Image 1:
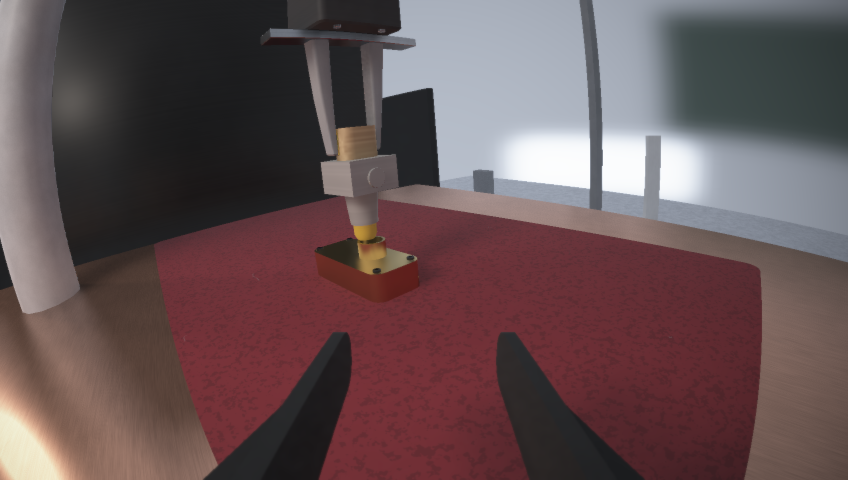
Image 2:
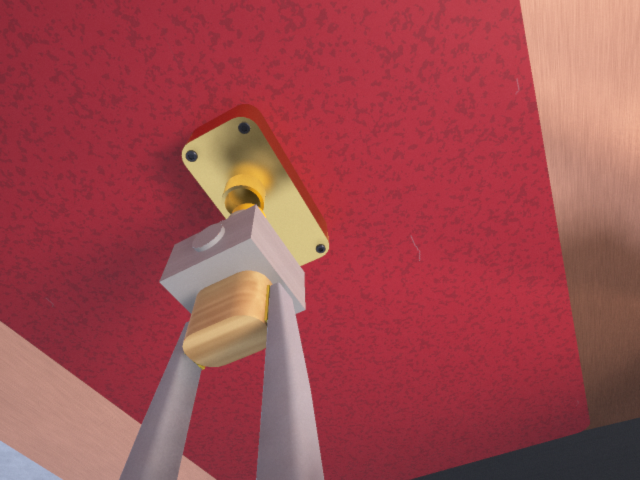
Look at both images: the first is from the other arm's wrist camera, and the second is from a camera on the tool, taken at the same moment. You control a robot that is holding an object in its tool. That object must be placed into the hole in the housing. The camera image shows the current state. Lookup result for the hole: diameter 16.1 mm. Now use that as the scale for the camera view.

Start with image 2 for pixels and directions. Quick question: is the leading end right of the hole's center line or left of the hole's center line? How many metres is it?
right, 0.004 m
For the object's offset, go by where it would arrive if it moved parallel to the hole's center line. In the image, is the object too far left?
No
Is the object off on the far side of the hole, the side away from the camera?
Yes
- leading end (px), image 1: [366, 237]
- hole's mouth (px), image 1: [371, 240]
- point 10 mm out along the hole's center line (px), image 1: [369, 225]
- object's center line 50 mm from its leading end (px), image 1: [358, 165]
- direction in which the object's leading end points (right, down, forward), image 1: [0.07, 0.95, 0.29]
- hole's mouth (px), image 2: [242, 204]
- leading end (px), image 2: [249, 215]
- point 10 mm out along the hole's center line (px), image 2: [240, 215]
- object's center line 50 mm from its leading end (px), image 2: [236, 286]
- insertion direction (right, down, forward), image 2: [-0.05, -0.57, 0.82]
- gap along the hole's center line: 0.001 m
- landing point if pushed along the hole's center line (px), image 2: [249, 214]
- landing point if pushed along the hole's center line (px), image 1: [366, 238]
